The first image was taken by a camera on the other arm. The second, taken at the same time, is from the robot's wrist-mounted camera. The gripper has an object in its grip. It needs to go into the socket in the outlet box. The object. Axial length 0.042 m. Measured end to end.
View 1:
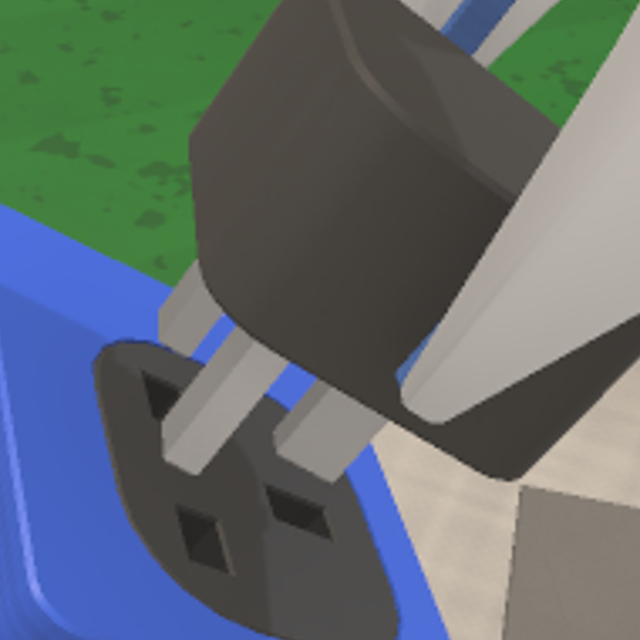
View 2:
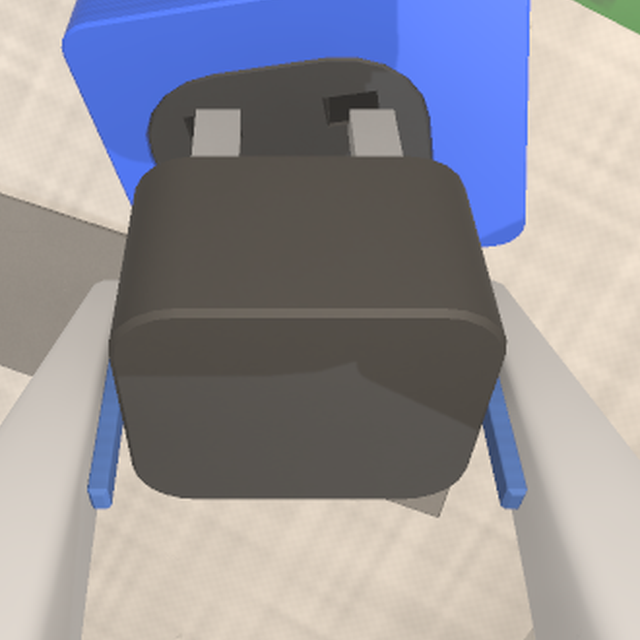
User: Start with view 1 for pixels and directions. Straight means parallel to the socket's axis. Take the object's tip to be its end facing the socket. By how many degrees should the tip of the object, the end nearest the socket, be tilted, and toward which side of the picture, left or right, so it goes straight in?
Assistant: 2° to the left
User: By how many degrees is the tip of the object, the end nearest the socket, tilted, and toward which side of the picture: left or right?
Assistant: 2° to the right
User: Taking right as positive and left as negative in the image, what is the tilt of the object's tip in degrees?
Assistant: 2°
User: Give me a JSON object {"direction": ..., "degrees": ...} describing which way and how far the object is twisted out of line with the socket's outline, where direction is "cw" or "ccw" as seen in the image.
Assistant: {"direction": "cw", "degrees": 11}
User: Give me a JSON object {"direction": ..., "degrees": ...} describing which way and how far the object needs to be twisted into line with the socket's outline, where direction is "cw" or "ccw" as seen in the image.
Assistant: {"direction": "ccw", "degrees": 11}
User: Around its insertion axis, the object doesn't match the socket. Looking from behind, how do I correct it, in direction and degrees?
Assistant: Counter-clockwise by 11°
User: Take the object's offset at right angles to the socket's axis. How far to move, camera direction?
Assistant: 2.7 mm away from the camera.
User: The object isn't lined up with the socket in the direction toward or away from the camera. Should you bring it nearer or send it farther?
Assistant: Farther
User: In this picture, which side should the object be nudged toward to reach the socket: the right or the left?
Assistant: It should be nudged toward the right.
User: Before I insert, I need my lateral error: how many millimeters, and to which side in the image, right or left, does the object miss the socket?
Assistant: 5.2 mm, left
